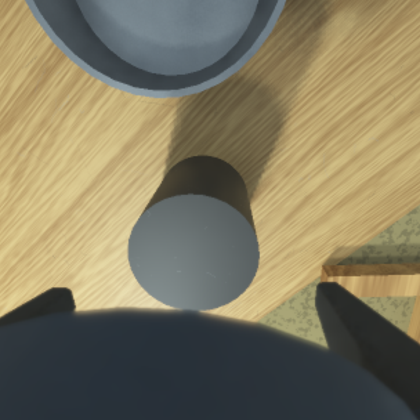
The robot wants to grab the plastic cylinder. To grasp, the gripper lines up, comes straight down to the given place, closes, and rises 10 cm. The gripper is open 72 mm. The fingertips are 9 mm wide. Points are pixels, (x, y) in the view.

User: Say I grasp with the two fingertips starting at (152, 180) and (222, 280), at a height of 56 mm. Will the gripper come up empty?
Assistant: No.
